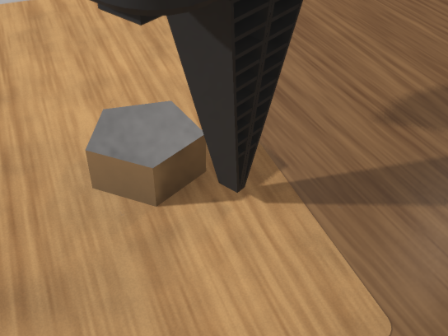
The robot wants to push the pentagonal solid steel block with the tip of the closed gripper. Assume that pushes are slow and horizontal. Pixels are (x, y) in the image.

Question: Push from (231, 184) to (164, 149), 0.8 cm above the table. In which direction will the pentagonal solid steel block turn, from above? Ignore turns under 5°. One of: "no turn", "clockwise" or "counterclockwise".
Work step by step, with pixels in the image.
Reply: In the image, it goes mostly left.
The center of mass is at (145, 150). Projected to the push's height, it's at (146, 156).
The push's line passes above the center of mass.
Pushing left, above the center of mass, turns it counterclockwise.
Answer: counterclockwise
